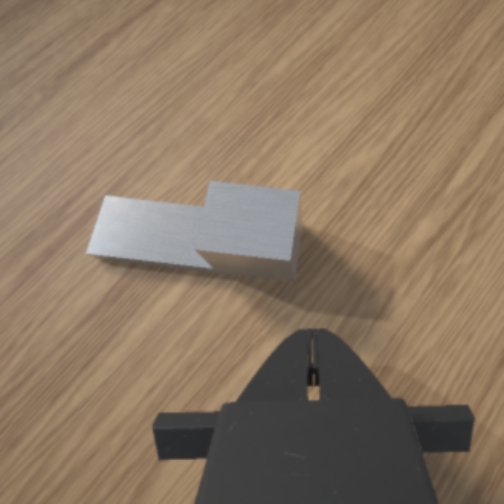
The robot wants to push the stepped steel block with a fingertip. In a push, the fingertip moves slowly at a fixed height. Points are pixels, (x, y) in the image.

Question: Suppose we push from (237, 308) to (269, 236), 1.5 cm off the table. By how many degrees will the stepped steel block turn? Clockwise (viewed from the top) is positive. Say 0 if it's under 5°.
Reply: -22
